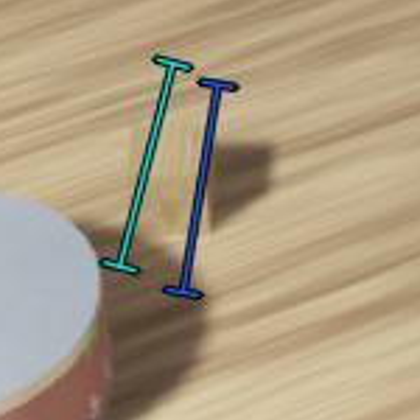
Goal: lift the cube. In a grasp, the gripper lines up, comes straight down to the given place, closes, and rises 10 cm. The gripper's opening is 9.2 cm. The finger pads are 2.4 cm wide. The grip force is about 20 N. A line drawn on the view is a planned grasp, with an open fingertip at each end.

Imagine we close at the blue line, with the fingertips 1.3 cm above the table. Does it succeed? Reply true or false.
true
